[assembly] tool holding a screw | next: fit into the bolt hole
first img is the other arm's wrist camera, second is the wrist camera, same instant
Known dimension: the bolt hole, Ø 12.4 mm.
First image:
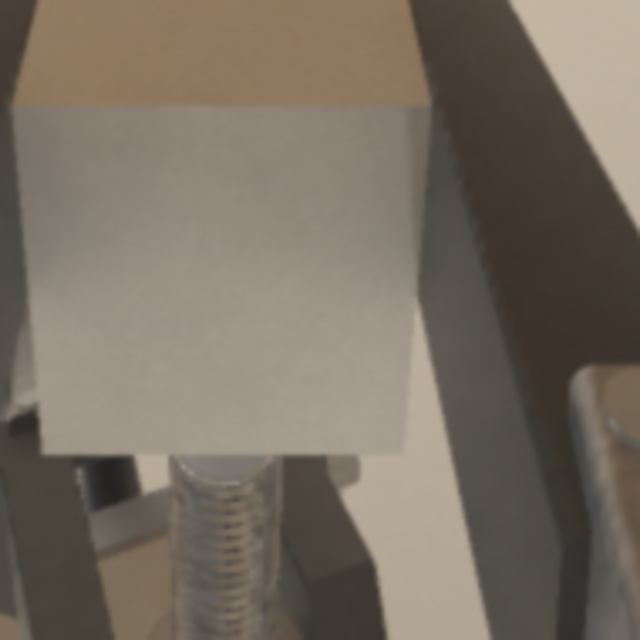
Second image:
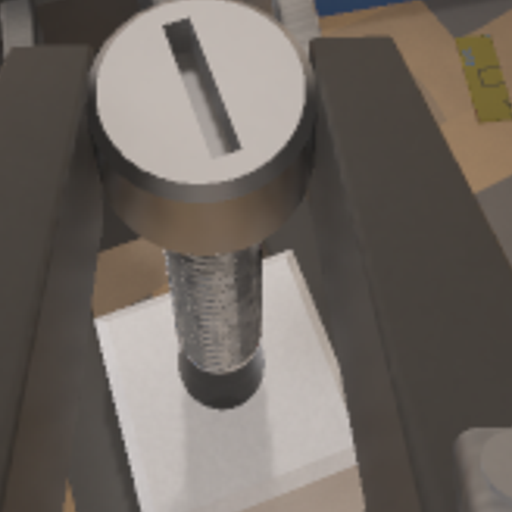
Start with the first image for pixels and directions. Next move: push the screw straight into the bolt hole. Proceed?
Yes. It's lined up and straight, so push it straight in.
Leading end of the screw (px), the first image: (225, 421)
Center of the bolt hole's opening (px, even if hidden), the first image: (224, 339)
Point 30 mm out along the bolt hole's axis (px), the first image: (224, 537)
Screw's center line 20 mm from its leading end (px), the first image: (224, 548)
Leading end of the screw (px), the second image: (219, 327)
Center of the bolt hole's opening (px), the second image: (221, 361)
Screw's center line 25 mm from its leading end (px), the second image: (212, 243)
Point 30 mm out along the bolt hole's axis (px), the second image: (214, 268)
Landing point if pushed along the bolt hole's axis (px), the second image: (221, 360)
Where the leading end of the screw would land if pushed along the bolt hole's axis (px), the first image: (224, 340)
